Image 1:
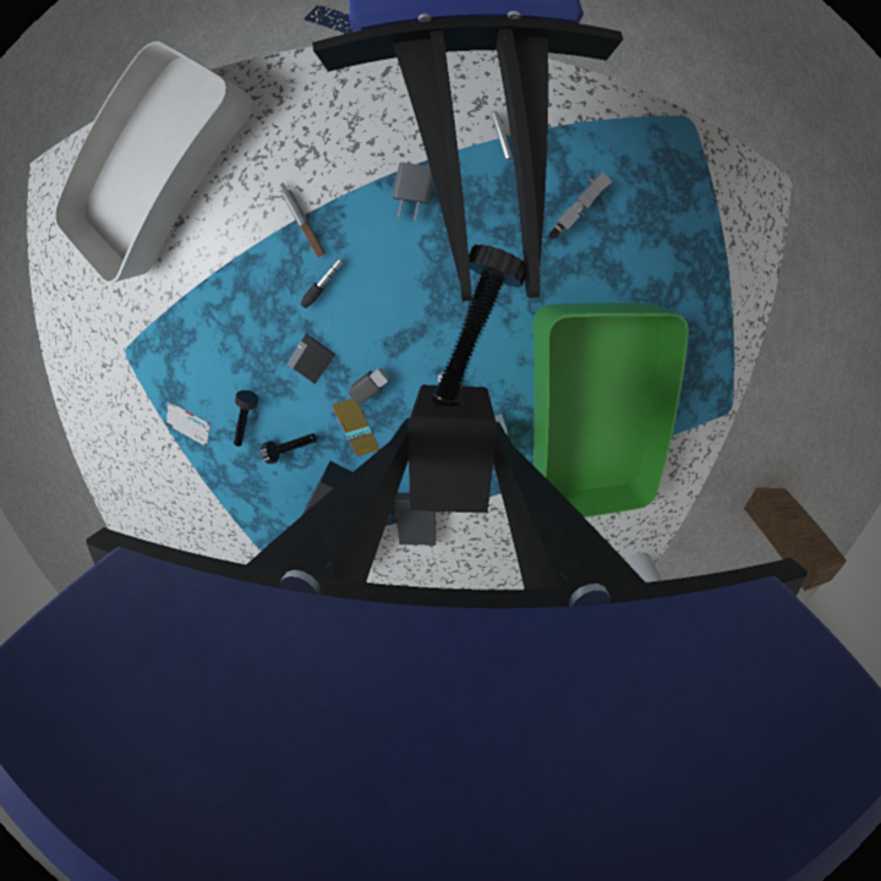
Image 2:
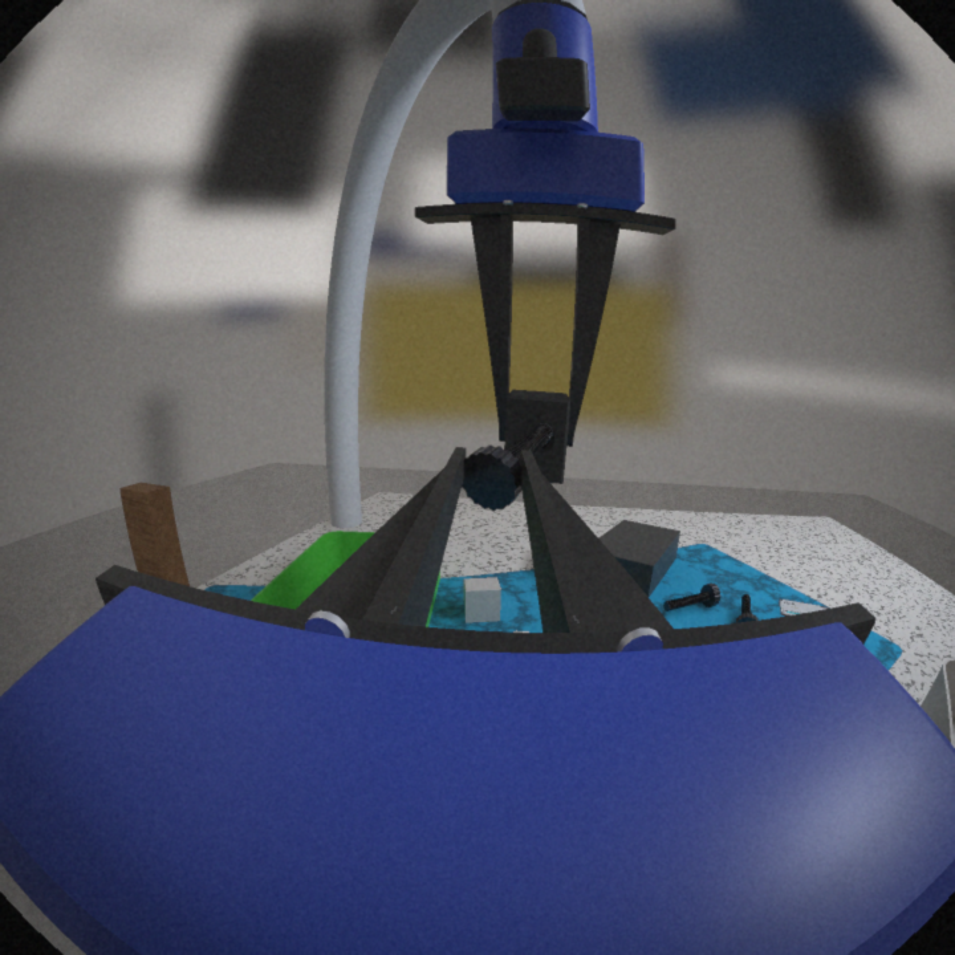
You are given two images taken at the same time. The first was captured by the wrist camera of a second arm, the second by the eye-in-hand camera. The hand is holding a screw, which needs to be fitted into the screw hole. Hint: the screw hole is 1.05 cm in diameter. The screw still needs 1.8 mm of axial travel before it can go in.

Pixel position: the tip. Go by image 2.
(543, 431)
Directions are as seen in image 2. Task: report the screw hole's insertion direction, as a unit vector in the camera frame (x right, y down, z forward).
[0.16, -0.29, 0.94]
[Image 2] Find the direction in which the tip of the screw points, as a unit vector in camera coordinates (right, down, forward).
[0.48, -0.40, 0.78]
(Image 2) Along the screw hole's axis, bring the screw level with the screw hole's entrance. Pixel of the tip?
(543, 431)
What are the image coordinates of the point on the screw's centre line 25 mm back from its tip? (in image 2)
(524, 448)
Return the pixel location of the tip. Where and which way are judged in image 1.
(444, 399)
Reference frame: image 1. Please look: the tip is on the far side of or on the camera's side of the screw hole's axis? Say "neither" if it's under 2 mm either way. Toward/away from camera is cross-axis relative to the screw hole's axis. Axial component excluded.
camera's side
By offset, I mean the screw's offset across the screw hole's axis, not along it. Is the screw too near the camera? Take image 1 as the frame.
Yes
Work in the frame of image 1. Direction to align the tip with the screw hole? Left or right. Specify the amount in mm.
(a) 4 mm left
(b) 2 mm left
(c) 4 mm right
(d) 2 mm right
d
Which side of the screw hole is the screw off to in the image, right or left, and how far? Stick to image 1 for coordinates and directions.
Left, 2 mm
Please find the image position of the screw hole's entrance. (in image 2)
(540, 439)
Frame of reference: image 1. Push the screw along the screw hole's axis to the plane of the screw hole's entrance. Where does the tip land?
(444, 403)
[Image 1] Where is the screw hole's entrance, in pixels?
(448, 400)
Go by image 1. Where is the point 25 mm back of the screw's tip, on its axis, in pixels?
(467, 340)
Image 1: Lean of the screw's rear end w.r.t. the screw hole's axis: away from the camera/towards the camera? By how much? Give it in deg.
10 degrees away
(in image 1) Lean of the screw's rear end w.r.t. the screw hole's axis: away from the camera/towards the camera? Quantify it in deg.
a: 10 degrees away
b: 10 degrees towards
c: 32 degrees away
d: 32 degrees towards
a
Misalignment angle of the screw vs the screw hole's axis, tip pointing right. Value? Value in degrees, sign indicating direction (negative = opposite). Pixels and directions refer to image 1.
-19
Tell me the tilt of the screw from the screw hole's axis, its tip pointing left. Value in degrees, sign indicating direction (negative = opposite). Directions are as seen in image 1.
19
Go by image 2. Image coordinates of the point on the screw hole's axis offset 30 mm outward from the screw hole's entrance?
(539, 453)
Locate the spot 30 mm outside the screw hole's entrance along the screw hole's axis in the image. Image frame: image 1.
(450, 327)
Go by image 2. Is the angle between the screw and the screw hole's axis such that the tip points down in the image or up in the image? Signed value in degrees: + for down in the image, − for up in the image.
-9
